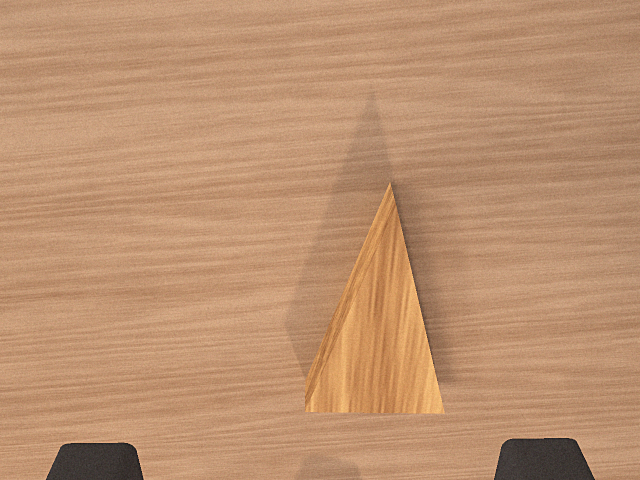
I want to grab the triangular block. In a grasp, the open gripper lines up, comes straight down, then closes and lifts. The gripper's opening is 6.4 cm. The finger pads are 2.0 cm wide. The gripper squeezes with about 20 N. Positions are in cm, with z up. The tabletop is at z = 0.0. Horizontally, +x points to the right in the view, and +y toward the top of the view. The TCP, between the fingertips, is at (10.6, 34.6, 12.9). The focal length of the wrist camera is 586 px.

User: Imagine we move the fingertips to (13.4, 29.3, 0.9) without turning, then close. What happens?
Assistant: It's held firmly, and lifts cleanly.
